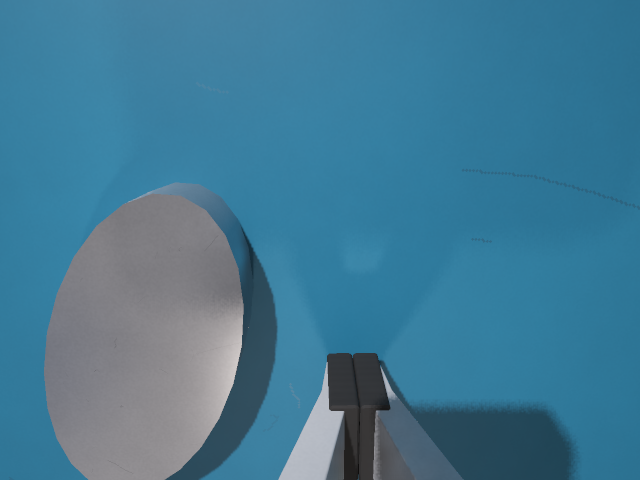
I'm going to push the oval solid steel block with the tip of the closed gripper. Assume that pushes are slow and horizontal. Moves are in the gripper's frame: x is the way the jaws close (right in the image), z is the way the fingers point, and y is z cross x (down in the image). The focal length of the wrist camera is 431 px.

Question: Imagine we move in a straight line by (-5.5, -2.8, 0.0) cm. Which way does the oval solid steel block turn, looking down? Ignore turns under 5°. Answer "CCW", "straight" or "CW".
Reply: CCW

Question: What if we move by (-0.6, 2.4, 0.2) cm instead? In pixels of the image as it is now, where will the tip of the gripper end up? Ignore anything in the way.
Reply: (331, 444)
